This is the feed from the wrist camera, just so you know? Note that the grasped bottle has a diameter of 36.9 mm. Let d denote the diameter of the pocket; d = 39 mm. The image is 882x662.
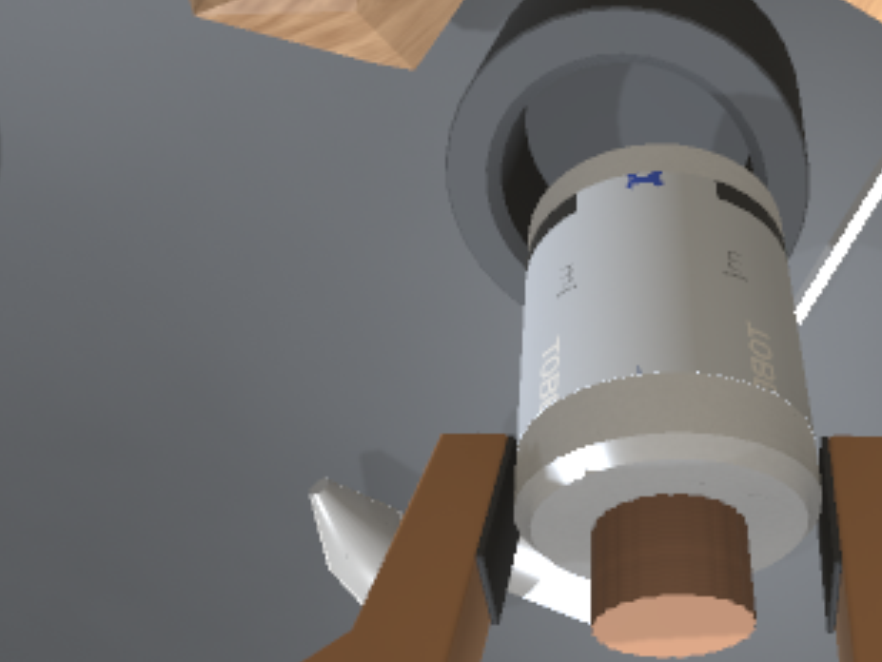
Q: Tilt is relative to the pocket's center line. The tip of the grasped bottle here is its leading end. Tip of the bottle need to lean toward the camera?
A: No
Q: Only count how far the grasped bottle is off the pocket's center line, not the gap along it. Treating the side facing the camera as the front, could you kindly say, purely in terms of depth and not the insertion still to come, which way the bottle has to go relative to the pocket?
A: Toward the front
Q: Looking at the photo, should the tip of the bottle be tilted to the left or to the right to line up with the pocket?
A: To the right.
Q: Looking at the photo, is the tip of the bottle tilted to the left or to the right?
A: To the left.
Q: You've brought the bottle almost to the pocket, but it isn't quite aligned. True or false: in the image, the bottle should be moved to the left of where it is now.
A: True
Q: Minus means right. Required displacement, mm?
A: 5 mm
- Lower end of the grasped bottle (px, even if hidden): [655, 233]
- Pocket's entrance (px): [625, 195]
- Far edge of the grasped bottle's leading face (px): [637, 305]
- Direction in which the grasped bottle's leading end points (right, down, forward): [-0.03, -0.82, 0.57]
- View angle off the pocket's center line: 27°
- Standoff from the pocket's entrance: 7 mm
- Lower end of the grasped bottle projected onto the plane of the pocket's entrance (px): [658, 210]
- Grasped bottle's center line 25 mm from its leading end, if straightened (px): [641, 329]
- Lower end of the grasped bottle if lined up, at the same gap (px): [621, 217]
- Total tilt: 17°
